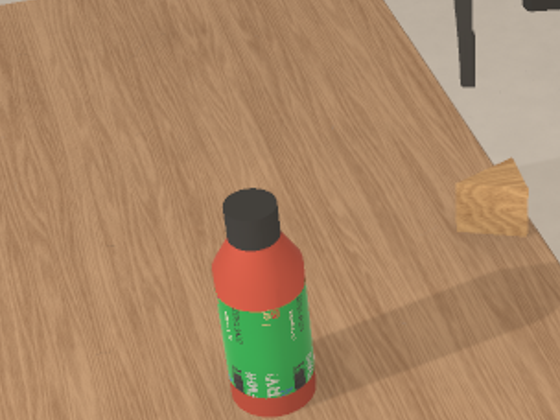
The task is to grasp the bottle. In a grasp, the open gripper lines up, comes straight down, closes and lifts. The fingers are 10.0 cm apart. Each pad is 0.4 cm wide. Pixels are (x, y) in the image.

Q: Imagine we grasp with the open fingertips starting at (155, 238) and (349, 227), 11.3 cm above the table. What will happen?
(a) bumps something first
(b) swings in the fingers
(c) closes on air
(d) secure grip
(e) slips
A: d
